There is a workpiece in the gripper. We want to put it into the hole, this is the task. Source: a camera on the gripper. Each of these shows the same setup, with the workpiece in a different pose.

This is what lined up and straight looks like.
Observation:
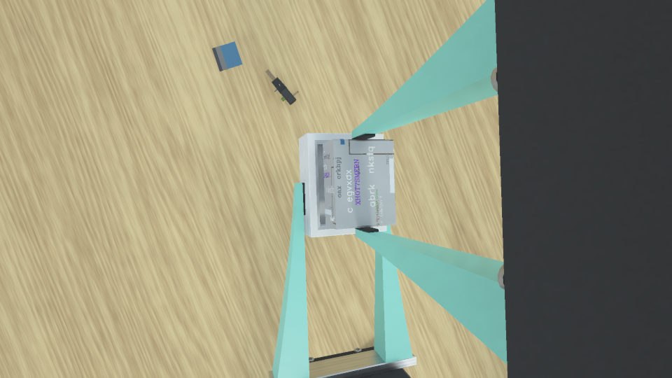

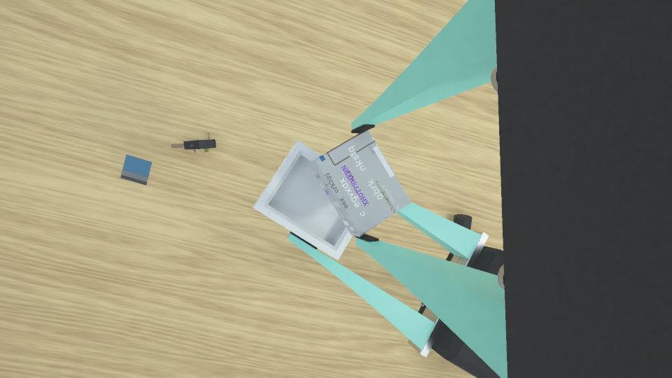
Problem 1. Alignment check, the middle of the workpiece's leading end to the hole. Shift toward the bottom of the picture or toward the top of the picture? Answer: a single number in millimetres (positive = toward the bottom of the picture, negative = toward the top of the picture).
+8.8
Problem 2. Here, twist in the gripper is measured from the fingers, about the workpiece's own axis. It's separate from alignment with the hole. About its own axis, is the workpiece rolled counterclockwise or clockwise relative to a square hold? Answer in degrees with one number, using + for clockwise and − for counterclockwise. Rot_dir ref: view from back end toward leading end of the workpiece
-29
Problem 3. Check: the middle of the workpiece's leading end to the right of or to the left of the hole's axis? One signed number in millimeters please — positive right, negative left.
+17.6
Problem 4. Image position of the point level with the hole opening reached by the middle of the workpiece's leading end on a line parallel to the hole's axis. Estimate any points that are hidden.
(347, 185)
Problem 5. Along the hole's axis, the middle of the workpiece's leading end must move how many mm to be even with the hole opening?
Unclear from nearly end-on: probably 10 to 30 mm. A look from the side would help.

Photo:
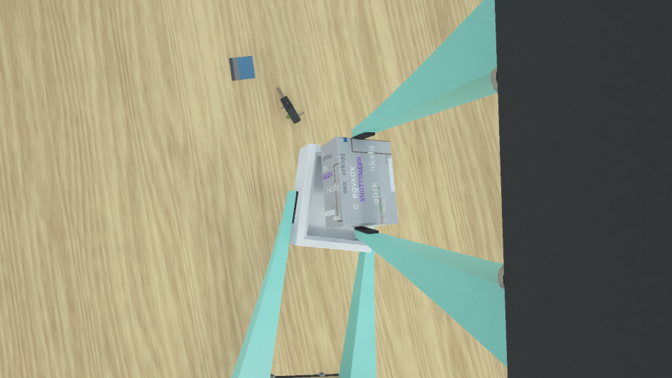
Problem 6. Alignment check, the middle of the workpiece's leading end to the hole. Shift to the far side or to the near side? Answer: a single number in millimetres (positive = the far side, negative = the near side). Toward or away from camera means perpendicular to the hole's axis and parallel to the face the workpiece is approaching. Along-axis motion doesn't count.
-1.2
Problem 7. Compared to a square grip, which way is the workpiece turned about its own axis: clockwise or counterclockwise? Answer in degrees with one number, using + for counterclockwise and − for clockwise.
-3
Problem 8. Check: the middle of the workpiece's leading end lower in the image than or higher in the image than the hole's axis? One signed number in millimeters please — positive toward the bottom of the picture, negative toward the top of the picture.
-6.3
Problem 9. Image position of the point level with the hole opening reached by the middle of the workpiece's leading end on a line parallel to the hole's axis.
(342, 188)
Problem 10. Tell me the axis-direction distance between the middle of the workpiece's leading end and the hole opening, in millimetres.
9.8 mm

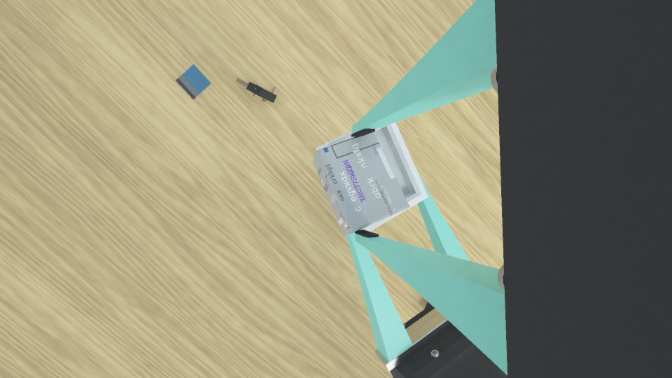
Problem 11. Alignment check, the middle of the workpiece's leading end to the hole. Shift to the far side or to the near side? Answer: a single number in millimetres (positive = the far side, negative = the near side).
+20.0
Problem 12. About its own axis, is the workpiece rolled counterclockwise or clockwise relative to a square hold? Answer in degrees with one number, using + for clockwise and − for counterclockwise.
-19
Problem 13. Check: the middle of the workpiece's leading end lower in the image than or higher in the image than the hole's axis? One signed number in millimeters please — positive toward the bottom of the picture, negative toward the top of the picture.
+8.8
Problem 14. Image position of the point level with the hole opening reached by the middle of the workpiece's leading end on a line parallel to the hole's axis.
(349, 188)
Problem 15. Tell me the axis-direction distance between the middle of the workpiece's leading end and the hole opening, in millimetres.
8.1 mm

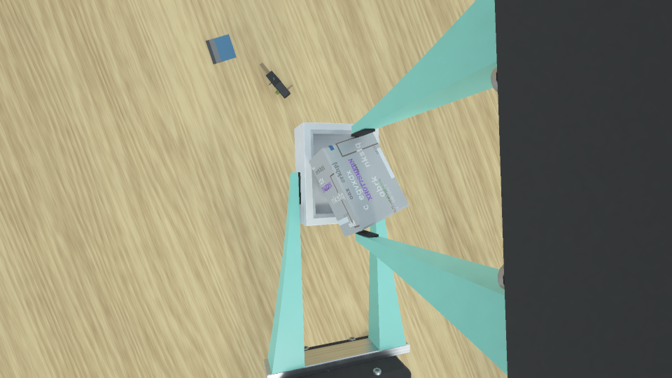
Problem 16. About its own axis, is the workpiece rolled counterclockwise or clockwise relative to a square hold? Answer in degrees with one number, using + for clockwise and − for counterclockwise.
-19
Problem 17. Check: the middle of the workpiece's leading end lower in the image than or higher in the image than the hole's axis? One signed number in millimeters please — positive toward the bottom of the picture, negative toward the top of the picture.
+8.8
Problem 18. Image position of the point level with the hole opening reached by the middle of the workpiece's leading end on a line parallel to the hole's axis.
(344, 188)
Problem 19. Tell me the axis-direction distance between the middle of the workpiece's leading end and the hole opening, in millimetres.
8.2 mm

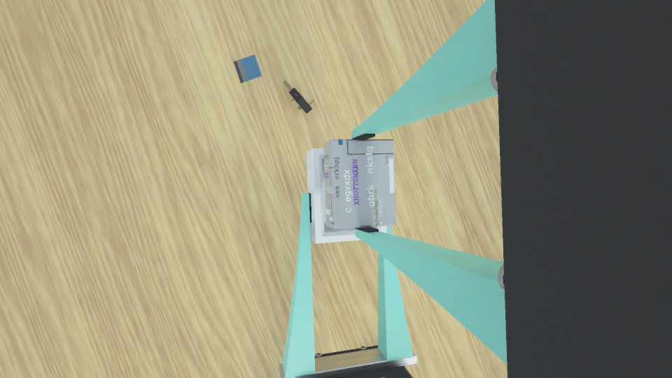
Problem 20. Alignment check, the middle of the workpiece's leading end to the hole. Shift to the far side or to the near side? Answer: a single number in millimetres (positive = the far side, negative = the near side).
+5.0
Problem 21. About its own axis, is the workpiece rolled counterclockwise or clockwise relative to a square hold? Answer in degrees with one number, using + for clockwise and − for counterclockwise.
0
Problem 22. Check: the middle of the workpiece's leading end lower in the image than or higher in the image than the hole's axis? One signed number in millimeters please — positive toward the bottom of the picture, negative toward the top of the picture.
-6.4
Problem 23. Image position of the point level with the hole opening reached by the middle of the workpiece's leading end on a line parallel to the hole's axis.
(343, 184)
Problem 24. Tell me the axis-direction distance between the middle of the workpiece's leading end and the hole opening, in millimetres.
21.0 mm

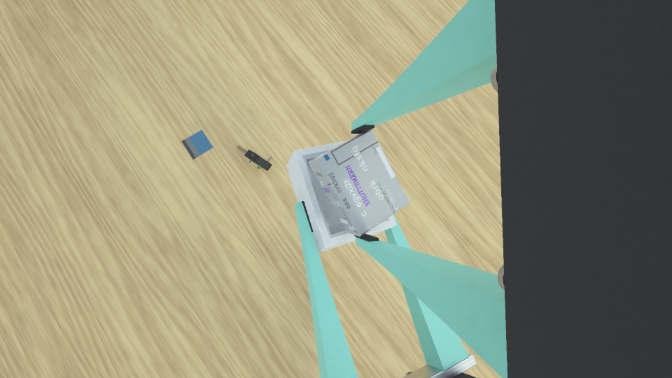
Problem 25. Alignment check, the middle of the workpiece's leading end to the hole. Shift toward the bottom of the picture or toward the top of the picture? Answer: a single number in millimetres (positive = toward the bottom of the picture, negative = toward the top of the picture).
+0.4
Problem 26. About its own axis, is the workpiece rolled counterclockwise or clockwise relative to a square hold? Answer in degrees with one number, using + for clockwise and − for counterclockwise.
-28
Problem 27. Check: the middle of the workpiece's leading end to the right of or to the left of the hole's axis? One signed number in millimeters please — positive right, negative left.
+0.4
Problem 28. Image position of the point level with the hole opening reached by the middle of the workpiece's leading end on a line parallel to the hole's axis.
(346, 187)
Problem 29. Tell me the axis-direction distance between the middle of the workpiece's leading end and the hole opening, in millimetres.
8.5 mm

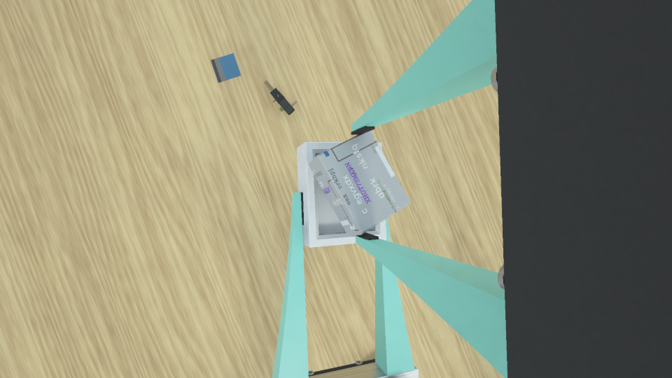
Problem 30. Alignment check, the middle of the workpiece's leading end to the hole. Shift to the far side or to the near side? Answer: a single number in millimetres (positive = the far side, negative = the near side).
-1.5
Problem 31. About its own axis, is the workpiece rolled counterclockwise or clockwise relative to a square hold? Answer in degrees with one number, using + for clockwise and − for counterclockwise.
-25
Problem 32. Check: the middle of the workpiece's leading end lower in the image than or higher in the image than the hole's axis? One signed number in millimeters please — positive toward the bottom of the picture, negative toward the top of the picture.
-3.2
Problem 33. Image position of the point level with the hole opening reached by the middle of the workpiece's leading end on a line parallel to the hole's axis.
(349, 186)
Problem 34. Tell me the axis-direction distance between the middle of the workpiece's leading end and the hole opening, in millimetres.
4.1 mm
